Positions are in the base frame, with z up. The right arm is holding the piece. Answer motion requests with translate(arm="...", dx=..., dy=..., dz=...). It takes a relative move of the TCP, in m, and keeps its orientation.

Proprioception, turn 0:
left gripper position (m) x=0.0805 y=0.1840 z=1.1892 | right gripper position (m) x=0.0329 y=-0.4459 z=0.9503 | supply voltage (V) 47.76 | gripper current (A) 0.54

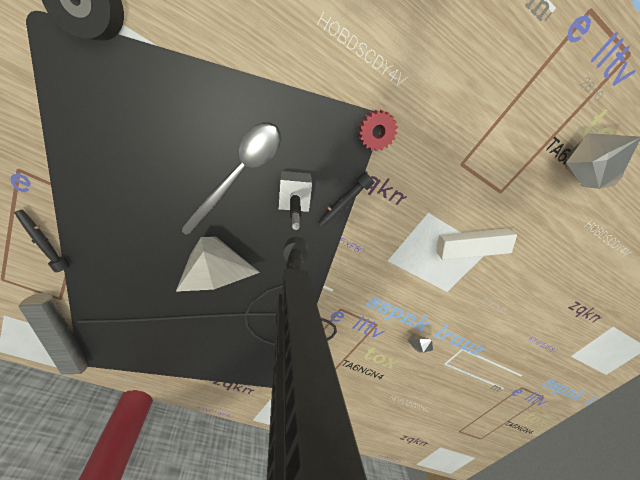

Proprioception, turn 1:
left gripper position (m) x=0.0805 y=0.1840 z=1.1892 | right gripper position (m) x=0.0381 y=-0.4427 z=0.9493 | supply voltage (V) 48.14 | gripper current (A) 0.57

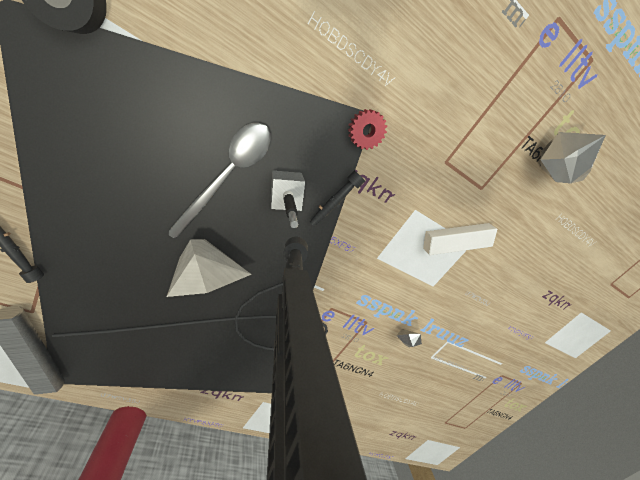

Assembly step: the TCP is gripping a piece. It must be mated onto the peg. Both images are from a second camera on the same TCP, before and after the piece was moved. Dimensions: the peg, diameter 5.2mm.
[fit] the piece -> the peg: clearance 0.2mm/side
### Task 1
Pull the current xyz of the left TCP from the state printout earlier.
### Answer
x=0.0805 y=0.1840 z=1.1892

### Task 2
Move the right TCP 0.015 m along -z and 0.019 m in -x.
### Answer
translate(arm="right", dx=-0.0190, dy=0.0000, dz=-0.0150)
